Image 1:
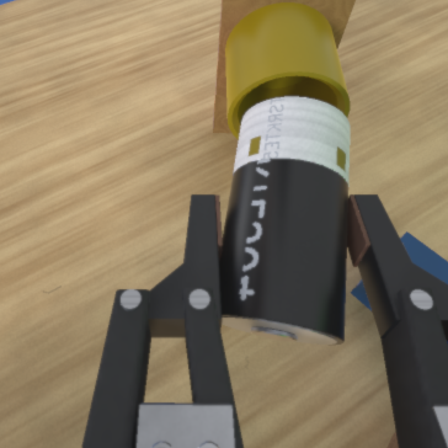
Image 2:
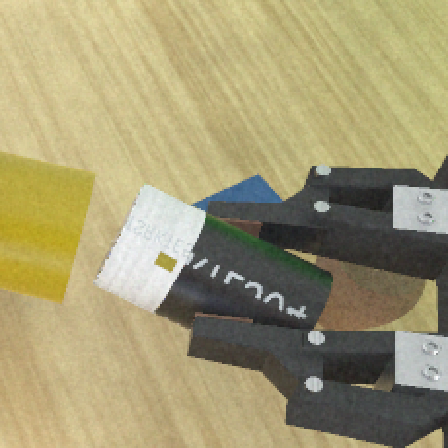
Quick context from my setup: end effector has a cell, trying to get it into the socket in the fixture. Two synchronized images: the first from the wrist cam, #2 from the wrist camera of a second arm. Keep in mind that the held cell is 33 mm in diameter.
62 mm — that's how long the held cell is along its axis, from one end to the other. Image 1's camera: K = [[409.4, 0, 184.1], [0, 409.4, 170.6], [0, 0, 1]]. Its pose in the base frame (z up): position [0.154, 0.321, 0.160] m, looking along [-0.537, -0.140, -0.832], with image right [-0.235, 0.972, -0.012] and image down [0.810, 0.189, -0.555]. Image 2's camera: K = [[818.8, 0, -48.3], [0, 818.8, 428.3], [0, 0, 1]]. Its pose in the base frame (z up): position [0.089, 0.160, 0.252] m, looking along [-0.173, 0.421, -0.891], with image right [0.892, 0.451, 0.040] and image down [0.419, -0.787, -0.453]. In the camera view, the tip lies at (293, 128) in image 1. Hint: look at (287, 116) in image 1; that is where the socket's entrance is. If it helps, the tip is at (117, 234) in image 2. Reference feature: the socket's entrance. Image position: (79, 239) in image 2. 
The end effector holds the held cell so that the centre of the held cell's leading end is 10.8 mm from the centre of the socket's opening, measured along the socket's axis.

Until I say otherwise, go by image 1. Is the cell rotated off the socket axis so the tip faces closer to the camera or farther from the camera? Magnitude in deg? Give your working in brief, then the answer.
If it were straight, the cell would be seen about 51° from end-on
It's seen about 56° from end-on
Its back end leans 56 - 51 = 5° farther from the camera, so its tip points closer to the camera
=> closer, 5°
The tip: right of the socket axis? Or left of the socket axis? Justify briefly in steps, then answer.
Tip at (293, 128), socket at (287, 116)
Gap along the axis ≈ 10.8 mm
Pushed straight in, it lands at (290, 102)
Its miss has a component of 5.0 px right
Scale that way ≈ 3.08 px/mm
Offset = 5.0 / 3.08 = 1.6 mm
=> right
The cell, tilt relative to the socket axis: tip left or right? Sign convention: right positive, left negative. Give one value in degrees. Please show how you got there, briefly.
Tip at (293, 128)
50 mm back along its center line: (278, 287)
If it were straight, that would be at (316, 284)
The difference has a component of 39.0 px left
At about 4.04 px/mm, that's 39.0 / 4.04 = 9.7 mm
Its back end leans asin(9.7 / 50) = 11° that way, so its tip points right
=> 11
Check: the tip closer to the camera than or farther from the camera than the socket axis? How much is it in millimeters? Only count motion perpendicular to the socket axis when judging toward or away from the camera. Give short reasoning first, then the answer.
Image 1: tip at (293, 128), socket at (287, 116)
Image 2: tip at (117, 234), socket at (79, 239)
Let g be the gap along the axis, d the offset away from image 1's camera, and s the offset to the right in image 1
s ≈ 1.6 mm
In image 1 it looks 3.9 mm out along the axis: 0.76 g + 0.65 d = 3.9
In image 2 it looks 10.8 mm out along the axis: 1.0 g - 0.01 d = 10.8
Solving: g = 10.7 mm, d = -6.6 mm
=> closer, 6.6 mm
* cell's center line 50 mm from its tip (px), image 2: (267, 306)
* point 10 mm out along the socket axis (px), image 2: (110, 247)
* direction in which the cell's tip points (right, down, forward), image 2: [-0.89, -0.44, 0.04]
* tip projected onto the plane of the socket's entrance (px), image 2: (82, 226)
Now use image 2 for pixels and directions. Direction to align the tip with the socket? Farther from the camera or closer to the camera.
farther
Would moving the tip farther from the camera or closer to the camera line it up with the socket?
farther
